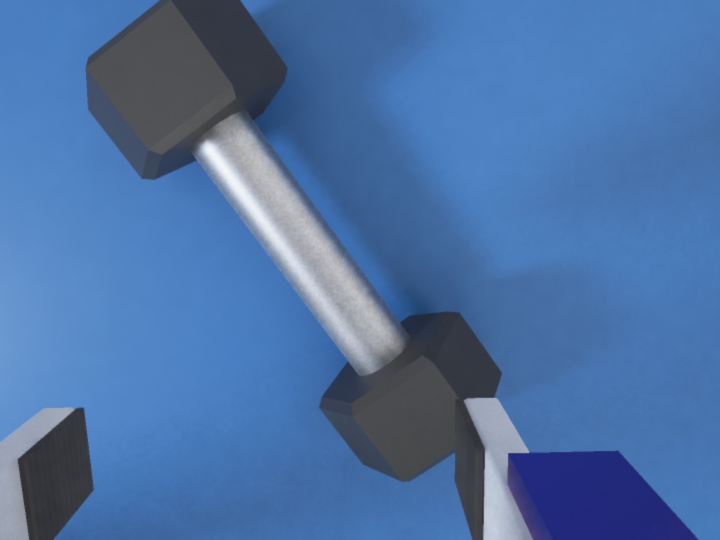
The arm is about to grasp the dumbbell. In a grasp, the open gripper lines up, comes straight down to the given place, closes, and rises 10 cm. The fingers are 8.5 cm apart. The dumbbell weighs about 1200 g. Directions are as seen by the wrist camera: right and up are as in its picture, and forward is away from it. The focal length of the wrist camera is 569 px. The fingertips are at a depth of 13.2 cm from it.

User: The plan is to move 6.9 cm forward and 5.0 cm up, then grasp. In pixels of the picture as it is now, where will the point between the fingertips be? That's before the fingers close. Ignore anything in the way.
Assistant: (301, 244)

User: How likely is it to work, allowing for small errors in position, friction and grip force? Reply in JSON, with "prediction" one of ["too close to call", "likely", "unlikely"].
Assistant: {"prediction": "unlikely"}
